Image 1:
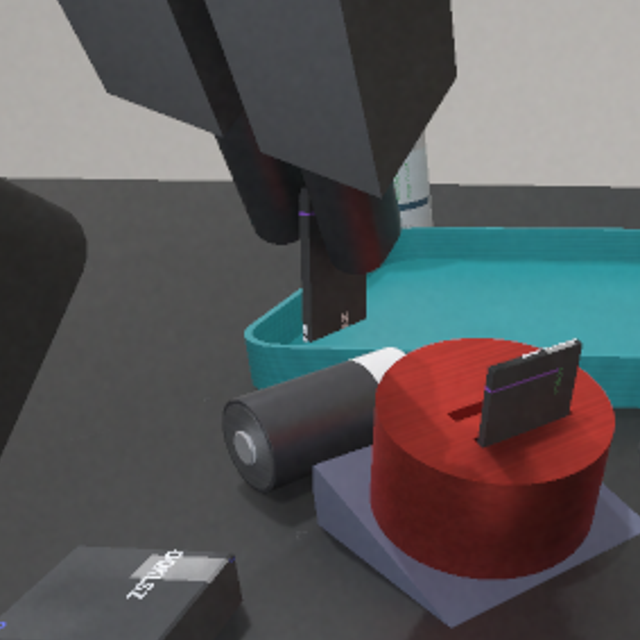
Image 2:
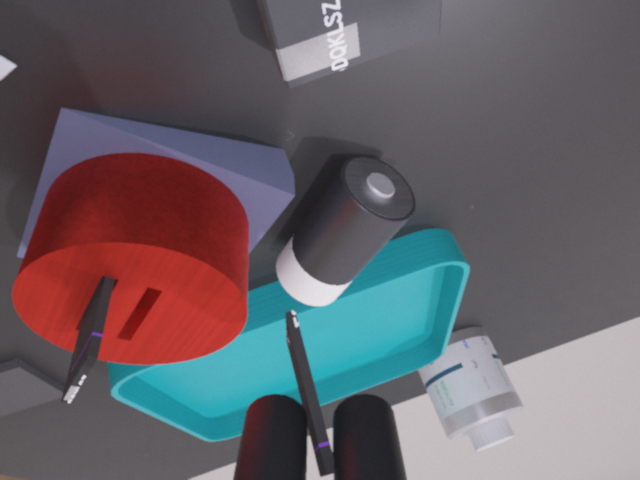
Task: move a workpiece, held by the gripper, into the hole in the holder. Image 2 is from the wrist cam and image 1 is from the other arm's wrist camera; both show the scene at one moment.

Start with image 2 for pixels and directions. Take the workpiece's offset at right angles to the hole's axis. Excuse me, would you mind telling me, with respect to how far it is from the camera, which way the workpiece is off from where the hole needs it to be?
Too near the camera
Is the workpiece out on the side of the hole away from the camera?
No
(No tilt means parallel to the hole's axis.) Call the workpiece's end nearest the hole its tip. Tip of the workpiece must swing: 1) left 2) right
2
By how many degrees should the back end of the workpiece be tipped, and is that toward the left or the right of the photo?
14°, toward the left.
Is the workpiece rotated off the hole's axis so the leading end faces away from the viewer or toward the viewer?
toward
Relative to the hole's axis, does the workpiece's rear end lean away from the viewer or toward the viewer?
away
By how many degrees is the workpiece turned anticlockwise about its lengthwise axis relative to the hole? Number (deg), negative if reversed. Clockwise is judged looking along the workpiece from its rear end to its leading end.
31
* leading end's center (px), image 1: x=336, y=329
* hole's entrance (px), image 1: x=497, y=401
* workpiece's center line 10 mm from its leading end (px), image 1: x=335, y=285
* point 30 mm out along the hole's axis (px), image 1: x=514, y=287
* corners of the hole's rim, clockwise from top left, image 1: x=446, y=413, x=536, y=382, x=546, y=390, x=455, y=422
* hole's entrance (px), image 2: x=138, y=315
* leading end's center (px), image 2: x=290, y=326
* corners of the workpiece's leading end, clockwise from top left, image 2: x=285, y=312, x=295, y=309, x=294, y=338, x=286, y=340
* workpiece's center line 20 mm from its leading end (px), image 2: x=312, y=415
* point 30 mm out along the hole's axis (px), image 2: x=117, y=438
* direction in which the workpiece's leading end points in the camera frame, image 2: [-0.26, -0.88, 0.39]
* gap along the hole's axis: 9.8 mm
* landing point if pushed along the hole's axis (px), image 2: x=288, y=291
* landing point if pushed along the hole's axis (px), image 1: x=335, y=365
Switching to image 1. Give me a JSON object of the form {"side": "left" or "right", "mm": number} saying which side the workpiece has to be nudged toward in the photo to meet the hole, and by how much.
{"side": "right", "mm": 37.0}
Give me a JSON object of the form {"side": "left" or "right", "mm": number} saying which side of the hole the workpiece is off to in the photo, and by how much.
{"side": "left", "mm": 37.0}
